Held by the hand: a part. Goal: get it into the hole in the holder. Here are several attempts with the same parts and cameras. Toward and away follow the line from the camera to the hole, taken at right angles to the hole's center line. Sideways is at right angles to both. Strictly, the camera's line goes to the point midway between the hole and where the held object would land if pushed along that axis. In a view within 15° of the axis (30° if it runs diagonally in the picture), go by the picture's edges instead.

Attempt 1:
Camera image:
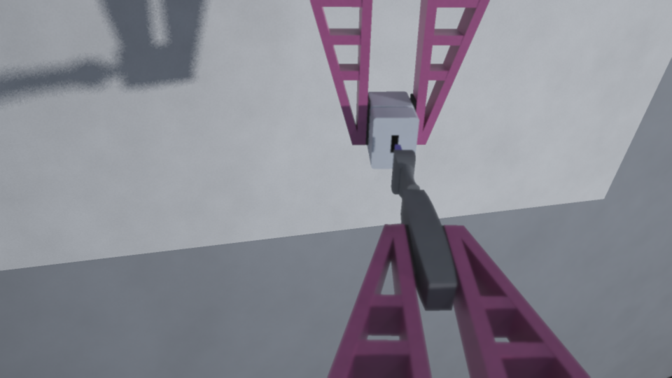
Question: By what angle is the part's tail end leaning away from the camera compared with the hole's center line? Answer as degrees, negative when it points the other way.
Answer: 0

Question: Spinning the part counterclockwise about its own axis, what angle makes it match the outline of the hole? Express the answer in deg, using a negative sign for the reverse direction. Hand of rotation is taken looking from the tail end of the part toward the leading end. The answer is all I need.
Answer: 0

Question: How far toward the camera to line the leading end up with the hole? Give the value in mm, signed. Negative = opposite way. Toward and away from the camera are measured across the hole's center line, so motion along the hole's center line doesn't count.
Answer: 0
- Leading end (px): (396,152)
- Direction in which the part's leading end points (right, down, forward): [-0.04, -0.53, 0.85]
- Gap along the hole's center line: 6 mm

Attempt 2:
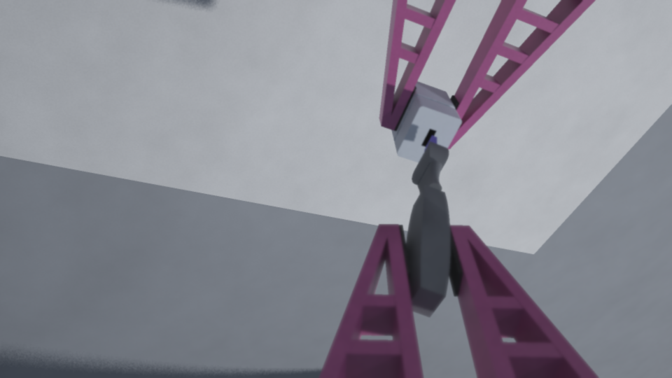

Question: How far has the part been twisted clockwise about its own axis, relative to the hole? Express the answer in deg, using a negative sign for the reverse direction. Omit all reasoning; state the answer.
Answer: -1

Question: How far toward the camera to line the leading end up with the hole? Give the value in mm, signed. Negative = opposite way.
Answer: 0
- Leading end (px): (430,143)
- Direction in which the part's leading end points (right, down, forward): [0.17, -0.59, 0.79]
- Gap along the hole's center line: 4 mm

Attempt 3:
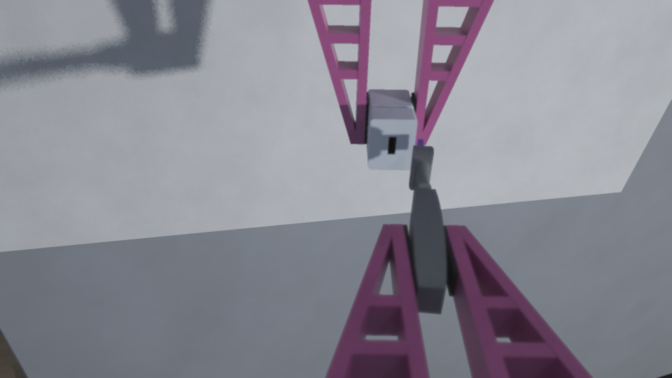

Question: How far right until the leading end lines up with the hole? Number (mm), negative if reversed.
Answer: -8

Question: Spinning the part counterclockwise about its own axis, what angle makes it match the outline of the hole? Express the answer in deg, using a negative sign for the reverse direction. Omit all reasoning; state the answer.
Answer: 0
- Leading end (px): (419,146)
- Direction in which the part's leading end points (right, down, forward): [0.11, -0.56, 0.82]
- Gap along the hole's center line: 3 mm

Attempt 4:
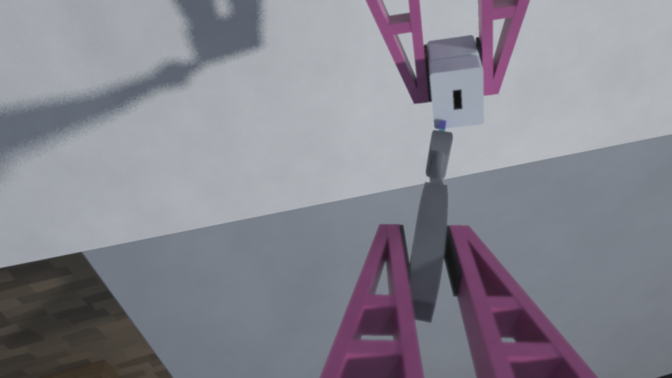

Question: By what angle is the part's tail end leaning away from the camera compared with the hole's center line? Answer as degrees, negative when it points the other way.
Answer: 4

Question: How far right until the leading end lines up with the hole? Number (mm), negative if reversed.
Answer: 5

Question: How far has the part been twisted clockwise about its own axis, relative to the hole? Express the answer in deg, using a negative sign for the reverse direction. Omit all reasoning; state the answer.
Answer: 12

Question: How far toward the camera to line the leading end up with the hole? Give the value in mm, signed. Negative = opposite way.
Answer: 8
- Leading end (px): (442,127)
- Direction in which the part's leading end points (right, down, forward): [0.22, -0.69, 0.69]
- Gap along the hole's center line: 1 mm
